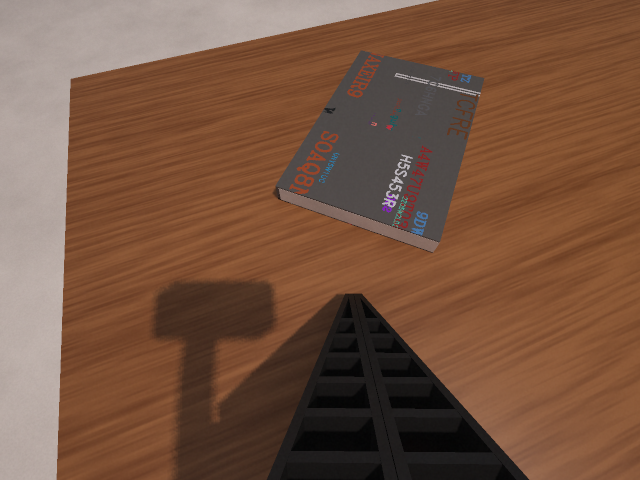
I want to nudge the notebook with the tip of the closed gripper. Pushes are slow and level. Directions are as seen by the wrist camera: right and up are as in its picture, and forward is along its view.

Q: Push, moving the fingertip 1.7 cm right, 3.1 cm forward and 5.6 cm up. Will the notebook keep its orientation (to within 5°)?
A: Yes.

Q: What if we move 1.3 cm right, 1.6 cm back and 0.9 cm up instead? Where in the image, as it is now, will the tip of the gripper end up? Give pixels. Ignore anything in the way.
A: (385, 294)

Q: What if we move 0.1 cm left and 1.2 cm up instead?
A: (351, 282)
